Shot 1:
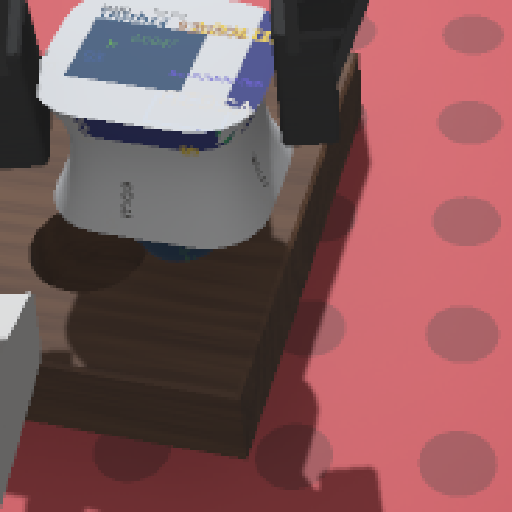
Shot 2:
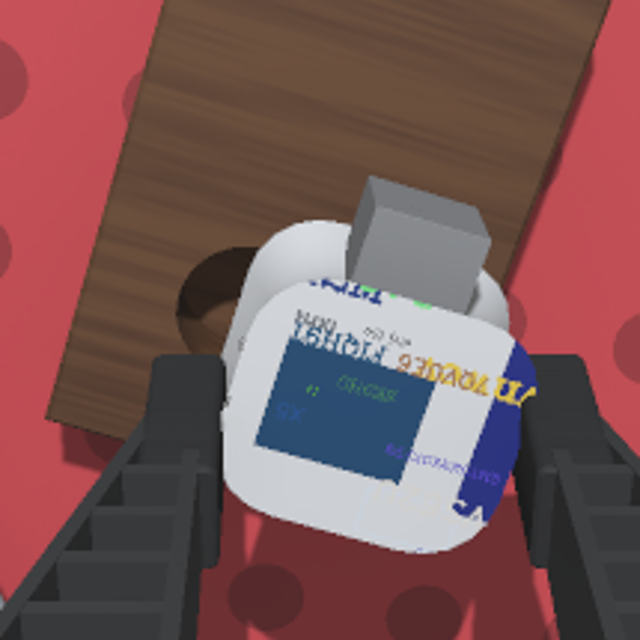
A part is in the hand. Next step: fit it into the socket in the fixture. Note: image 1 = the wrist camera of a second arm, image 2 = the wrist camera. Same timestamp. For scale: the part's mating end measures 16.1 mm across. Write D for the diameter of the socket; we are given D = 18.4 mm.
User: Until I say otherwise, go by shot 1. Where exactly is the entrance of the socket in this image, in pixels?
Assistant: (88, 246)

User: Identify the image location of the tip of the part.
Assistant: (182, 233)

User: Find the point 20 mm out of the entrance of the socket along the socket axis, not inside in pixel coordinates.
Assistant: (69, 153)

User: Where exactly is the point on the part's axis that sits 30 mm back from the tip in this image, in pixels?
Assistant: (164, 85)

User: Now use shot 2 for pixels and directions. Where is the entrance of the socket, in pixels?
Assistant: (247, 313)

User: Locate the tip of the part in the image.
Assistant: (358, 313)

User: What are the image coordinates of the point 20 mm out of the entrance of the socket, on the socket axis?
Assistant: (242, 373)

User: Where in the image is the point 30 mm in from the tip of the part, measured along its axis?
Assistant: (372, 402)

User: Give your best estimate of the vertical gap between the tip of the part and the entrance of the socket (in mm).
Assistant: 1 mm

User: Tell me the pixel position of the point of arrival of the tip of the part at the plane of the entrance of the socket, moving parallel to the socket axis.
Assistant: (358, 311)

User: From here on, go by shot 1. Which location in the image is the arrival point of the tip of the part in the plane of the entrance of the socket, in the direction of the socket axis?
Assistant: (182, 237)

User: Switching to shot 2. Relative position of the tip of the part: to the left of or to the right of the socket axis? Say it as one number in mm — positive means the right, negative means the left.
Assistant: +14

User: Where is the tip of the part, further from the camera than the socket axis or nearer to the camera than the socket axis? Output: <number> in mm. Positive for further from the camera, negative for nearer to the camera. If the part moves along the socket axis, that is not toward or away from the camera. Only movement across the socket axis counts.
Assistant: 0

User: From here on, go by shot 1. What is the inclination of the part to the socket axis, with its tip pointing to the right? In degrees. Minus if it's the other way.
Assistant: -1.3

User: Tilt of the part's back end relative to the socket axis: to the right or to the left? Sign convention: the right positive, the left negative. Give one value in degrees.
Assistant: +1.3

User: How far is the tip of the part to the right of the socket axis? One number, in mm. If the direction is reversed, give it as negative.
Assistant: +14

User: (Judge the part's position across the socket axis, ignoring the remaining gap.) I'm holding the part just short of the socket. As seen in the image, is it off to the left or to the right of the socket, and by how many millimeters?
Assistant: To the right, 14 mm
